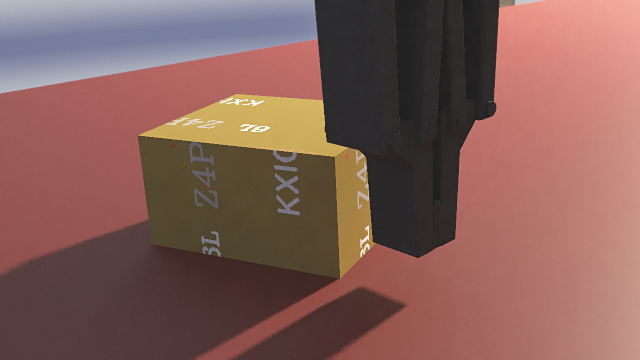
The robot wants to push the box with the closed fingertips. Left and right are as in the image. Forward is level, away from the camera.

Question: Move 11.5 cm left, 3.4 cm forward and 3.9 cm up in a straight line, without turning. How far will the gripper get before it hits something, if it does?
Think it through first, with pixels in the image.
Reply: Path of the gripper's tip: (413, 240) to (60, 107)
Height above the table: 1.2 cm to 5.1 cm
After 0.6 cm, a finger hits the box at (334, 156).
Answer: About 0.6 cm
